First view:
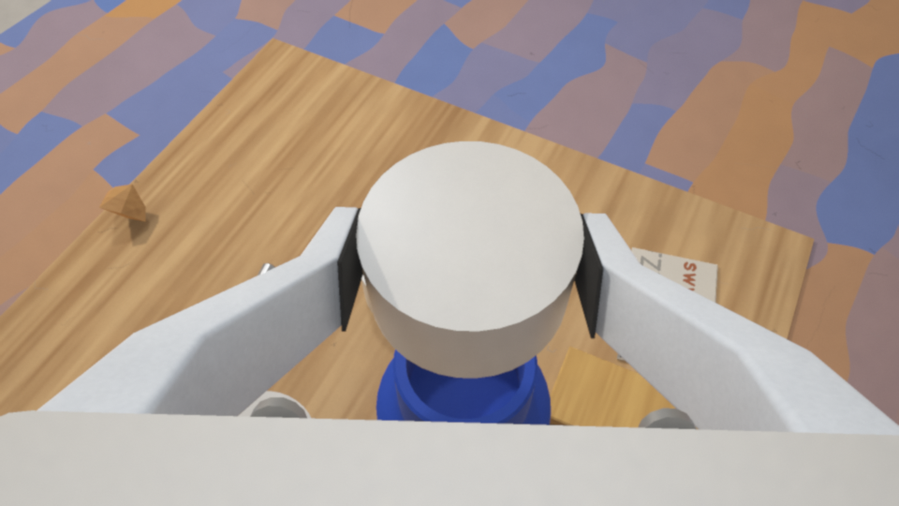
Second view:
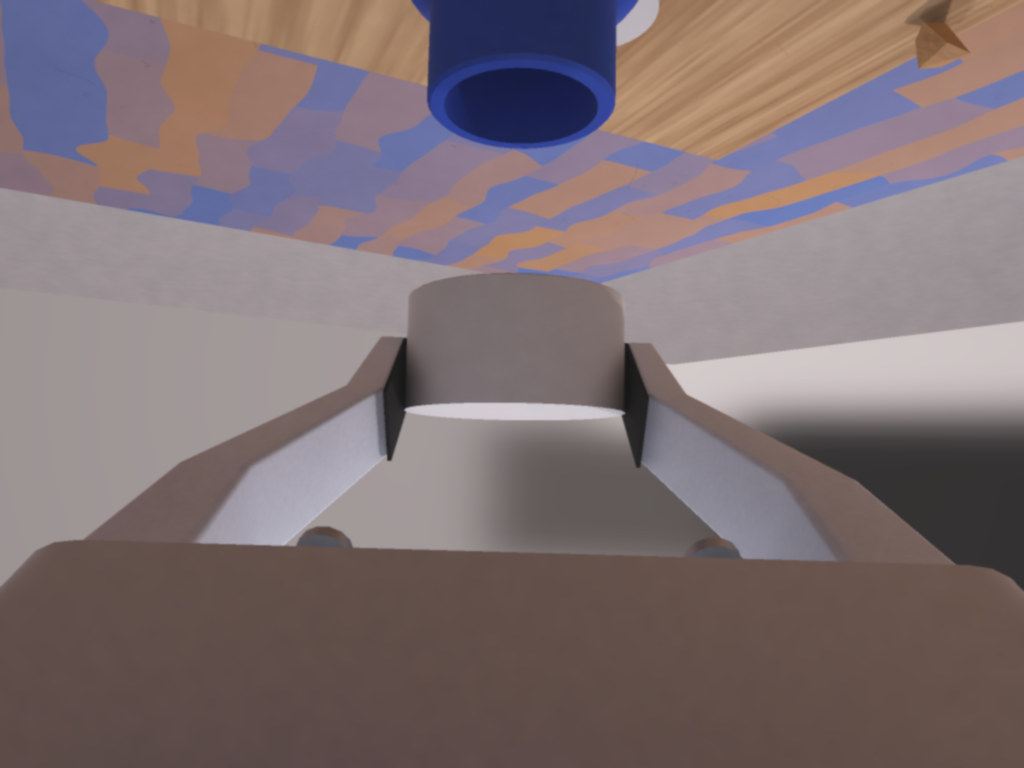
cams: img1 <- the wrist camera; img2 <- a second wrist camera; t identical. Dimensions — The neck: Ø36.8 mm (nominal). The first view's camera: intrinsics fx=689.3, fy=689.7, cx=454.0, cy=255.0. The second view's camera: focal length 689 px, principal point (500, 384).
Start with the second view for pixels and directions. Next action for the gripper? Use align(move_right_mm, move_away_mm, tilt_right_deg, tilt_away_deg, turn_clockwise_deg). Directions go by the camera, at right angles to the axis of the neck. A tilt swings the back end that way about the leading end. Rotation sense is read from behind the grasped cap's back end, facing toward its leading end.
align(0.0, 0.2, -1, 1, 0)
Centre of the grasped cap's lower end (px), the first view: (468, 285)
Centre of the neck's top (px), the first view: (465, 361)
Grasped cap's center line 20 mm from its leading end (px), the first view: (469, 231)
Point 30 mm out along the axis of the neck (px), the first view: (467, 304)
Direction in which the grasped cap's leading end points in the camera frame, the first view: [0.01, 0.52, 0.85]
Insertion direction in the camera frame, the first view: [0.00, 0.54, 0.84]
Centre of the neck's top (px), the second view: (520, 109)
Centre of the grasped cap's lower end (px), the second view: (515, 302)
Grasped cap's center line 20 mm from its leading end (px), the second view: (514, 406)
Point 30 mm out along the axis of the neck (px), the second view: (517, 259)
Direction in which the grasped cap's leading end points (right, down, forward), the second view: [0.02, -0.99, 0.12]
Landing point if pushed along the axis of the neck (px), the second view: (520, 109)
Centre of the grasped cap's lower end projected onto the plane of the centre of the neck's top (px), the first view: (465, 361)
